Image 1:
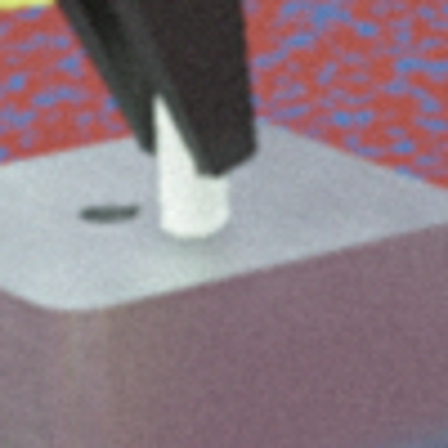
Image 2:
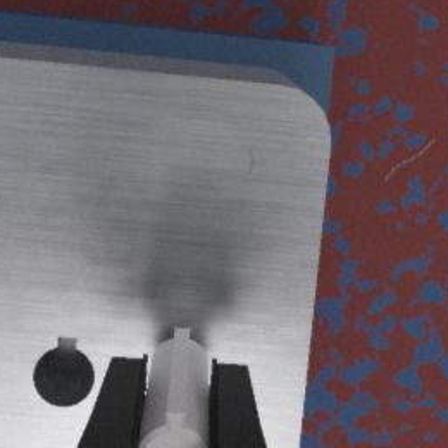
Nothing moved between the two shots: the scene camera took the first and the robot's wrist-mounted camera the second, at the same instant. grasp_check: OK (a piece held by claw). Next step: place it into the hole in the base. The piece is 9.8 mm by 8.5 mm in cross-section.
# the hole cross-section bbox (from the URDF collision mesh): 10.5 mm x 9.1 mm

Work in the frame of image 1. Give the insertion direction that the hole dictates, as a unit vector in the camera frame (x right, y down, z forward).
[0.01, 0.89, 0.45]
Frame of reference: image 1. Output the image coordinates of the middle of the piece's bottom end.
[192, 228]
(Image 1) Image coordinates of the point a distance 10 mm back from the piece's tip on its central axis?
[189, 161]
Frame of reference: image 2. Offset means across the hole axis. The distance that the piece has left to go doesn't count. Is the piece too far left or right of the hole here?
right
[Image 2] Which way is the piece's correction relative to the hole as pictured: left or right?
Left
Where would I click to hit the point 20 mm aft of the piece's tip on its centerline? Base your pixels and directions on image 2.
[174, 438]
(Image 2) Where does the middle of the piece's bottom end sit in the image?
[179, 364]
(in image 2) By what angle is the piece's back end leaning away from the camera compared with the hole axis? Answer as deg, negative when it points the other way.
1
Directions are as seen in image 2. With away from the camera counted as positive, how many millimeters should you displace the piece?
5.9 mm
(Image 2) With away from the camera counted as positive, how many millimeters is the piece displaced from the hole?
-5.9 mm
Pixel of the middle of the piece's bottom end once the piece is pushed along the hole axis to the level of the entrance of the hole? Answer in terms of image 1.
[193, 235]
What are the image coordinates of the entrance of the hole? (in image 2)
[64, 377]
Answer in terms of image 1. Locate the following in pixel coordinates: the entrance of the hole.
[108, 213]
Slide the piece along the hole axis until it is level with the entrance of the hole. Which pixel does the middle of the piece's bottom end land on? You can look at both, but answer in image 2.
[180, 360]
